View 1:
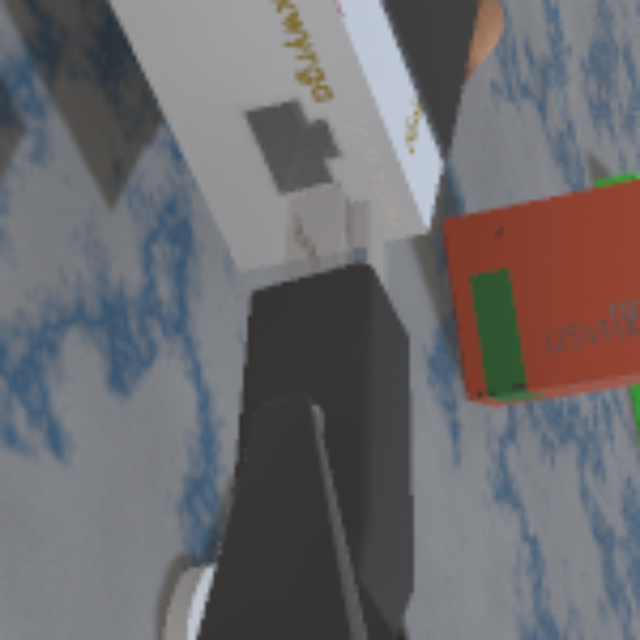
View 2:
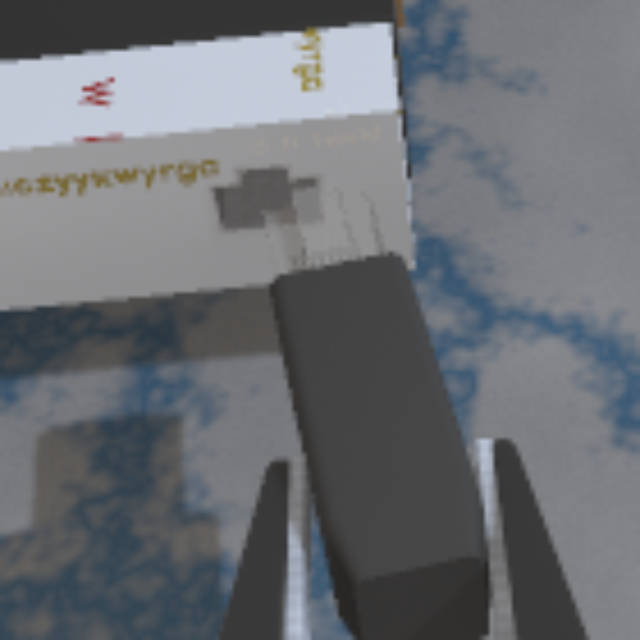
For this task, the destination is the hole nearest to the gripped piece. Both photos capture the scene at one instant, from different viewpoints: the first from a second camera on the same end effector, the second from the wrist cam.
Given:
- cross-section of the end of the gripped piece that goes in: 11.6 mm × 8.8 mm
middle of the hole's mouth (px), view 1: (289, 147)
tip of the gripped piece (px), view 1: (333, 225)
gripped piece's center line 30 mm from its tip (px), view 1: (327, 419)
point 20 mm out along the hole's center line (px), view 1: (254, 243)
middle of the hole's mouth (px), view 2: (269, 204)
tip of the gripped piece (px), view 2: (319, 224)
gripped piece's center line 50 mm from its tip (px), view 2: (413, 572)
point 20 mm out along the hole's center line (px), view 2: (268, 332)
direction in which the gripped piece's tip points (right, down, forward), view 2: [-0.18, -0.58, 0.79]
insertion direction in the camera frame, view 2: [-0.04, -0.68, 0.74]
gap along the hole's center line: 10 mm
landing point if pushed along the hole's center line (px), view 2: (317, 166)
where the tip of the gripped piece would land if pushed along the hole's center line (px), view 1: (346, 180)
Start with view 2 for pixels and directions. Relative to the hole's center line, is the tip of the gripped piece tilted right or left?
left
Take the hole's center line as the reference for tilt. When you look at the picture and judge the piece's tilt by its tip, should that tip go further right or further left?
The tip should go further right.
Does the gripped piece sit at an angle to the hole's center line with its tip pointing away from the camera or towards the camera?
away
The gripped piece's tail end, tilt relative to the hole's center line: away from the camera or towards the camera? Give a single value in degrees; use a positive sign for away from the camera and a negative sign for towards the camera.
-6.6
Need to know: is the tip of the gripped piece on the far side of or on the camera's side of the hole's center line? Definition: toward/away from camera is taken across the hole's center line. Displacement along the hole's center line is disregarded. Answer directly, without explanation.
camera's side
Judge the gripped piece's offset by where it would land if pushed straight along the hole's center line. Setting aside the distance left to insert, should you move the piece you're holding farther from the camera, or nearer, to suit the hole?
Farther
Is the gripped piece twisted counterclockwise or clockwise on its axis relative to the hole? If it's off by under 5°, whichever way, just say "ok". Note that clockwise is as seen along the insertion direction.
ok
